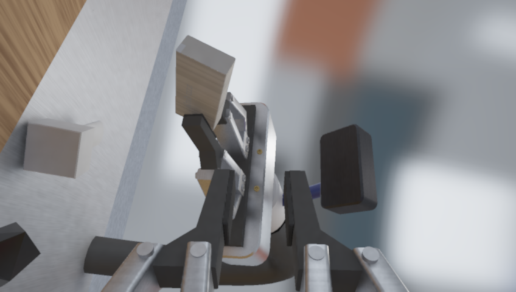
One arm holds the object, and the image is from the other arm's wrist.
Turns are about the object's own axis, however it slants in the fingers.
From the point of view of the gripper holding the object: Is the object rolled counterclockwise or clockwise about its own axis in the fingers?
counterclockwise

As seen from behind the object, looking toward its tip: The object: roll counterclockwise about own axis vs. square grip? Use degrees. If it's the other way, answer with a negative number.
18
